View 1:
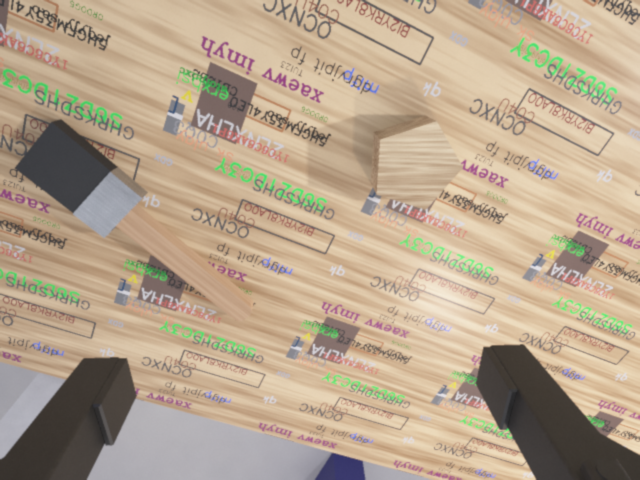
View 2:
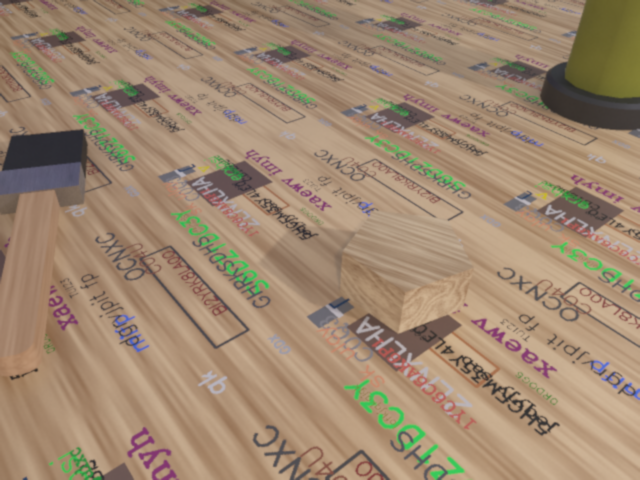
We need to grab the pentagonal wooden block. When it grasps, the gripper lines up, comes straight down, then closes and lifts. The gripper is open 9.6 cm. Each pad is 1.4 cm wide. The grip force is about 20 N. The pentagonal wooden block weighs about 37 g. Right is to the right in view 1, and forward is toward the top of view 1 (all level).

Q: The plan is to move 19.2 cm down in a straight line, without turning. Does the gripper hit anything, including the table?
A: Yes
